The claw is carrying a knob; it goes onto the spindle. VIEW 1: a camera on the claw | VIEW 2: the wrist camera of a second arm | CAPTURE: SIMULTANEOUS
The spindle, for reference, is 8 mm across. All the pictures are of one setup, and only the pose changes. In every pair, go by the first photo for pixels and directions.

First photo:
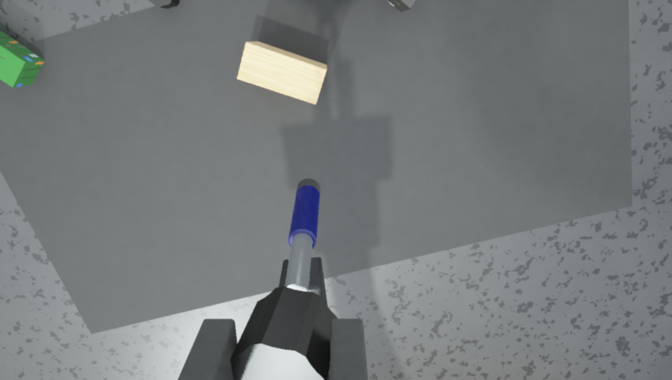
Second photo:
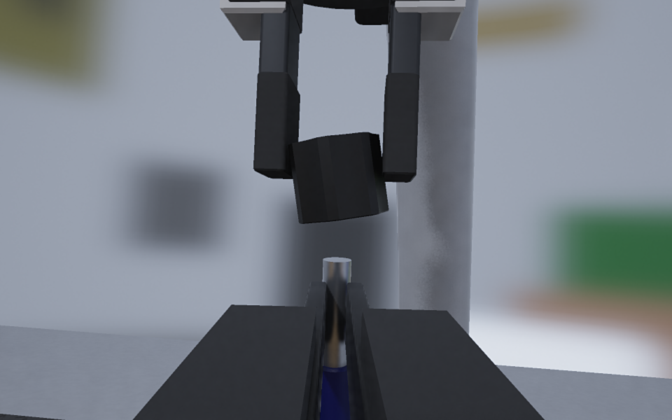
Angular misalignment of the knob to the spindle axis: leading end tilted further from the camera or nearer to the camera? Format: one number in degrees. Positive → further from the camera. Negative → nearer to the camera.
-1

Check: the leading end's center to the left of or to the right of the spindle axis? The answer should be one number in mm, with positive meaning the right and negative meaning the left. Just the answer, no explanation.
1

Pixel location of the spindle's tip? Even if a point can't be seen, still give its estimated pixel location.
[295, 293]

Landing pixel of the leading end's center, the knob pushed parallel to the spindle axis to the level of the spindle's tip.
[299, 291]

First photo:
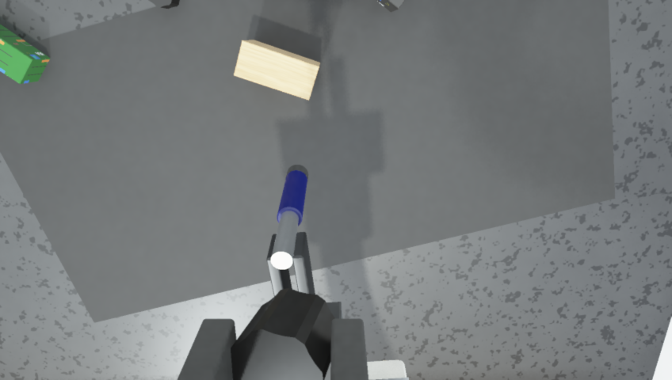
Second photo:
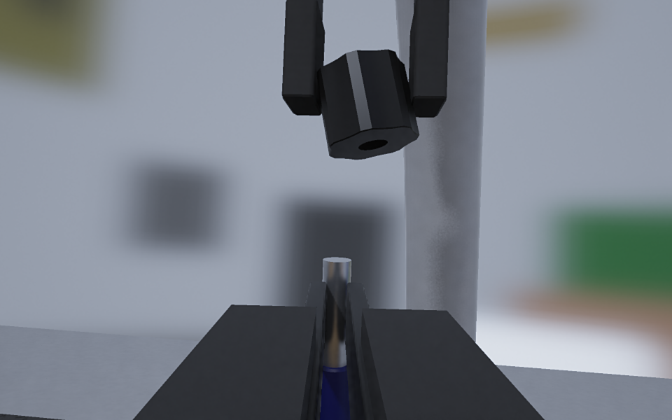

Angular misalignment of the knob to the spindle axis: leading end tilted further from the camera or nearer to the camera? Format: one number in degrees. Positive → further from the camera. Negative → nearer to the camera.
10

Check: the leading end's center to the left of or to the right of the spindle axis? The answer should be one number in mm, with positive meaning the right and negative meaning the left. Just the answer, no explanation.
9

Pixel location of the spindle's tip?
[281, 260]

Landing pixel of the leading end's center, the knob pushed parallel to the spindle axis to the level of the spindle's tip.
[305, 260]

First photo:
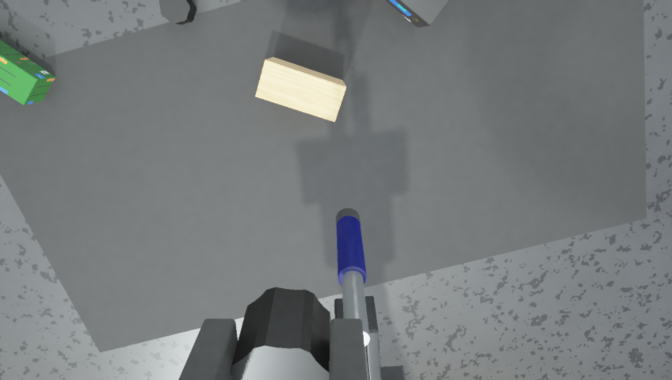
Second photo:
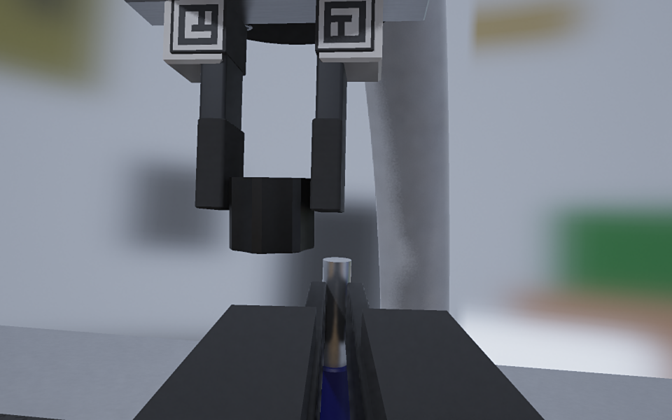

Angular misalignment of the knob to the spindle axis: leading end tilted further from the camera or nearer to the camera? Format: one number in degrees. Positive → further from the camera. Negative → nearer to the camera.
-1

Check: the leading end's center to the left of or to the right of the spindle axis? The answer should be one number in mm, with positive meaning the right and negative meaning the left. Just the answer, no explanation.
-21

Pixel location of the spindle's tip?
[357, 339]

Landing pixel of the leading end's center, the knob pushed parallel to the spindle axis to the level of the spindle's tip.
[288, 316]
